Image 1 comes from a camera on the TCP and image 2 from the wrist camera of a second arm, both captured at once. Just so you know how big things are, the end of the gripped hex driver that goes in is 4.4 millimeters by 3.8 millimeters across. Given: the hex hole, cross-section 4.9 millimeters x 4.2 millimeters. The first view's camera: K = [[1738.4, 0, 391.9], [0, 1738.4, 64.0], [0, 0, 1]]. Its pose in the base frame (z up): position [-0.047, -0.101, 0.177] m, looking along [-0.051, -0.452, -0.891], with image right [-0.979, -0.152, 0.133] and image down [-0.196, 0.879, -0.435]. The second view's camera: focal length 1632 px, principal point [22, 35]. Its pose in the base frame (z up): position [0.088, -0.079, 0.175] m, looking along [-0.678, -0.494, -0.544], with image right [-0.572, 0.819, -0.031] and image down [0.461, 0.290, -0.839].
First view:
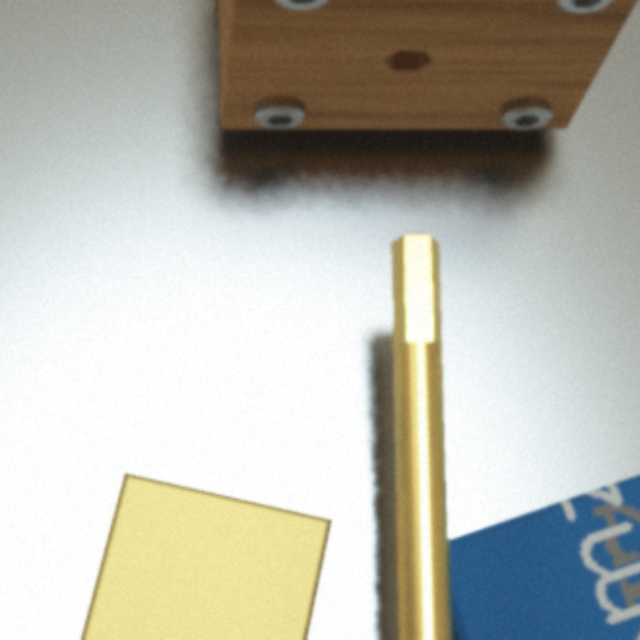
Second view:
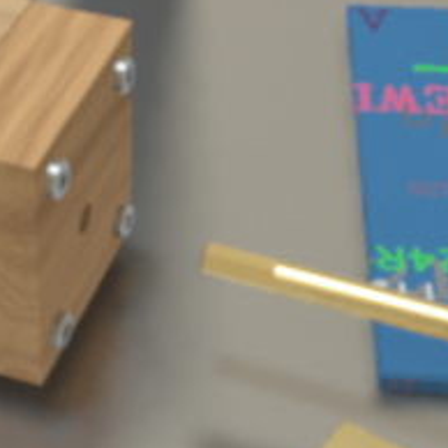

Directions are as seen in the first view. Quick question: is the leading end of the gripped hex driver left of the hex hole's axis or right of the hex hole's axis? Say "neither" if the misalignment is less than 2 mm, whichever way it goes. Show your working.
Tip at [415, 240], hex hole at [408, 60]
Gap along the axis ≈ 17.3 mm
Pushed straight in, it lands at [403, 67]
Its miss has a component of 5.2 px left
Scale that way ≈ 10.6 px/mm
Offset = 5.2 / 10.6 = 0.5 mm
So: neither
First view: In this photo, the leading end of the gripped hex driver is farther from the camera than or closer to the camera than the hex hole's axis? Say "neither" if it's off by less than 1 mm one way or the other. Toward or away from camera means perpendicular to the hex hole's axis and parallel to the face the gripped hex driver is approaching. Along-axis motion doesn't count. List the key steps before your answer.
The first view: tip at [415, 240], hex hole at [408, 60]
The second view: tip at [205, 257], hex hole at [85, 218]
Let g be the gap along the axis, d the offset away from the first view's camera, and s the offset to the right in the first view
s ≈ -0.5 mm
In the first view it looks 16.2 mm out along the axis: 0.9 g + 0.43 d = 16.2
In the second view it looks 1.3 mm across the axis (down is positive): 0.63 d - 0.78 s = 1.3
Solving: g = 17.3 mm, d = 1.4 mm
So: Farther
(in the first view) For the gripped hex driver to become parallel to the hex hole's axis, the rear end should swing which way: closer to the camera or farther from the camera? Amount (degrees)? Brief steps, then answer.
Tip at [415, 240]
30 mm back along its center line: [424, 581]
If it were straight, that would be at [438, 581]
The difference has a component of 0.4 px closer to the camera
At about 1.95 px/mm, that's 0.4 / 1.95 = 0.2 mm
Its rear end leans asin(0.2 / 30) = 0° that way
So: 0°
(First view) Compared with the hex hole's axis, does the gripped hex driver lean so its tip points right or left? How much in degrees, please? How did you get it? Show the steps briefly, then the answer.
Tip at [415, 240]
30 mm back along its center line: [424, 581]
If it were straight, that would be at [438, 581]
The difference has a component of 13.7 px left
At about 12.06 px/mm, that's 13.7 / 12.06 = 1.1 mm
Its rear end leans asin(1.1 / 30) = 2° that way, so its tip points right
So: 2° right
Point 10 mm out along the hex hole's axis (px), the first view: [415, 159]
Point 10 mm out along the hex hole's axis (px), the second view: [154, 235]
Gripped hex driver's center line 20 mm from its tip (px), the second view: [352, 296]
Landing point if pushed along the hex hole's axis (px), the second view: [84, 228]
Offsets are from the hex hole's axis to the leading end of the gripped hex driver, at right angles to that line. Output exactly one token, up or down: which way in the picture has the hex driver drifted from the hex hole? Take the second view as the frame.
down
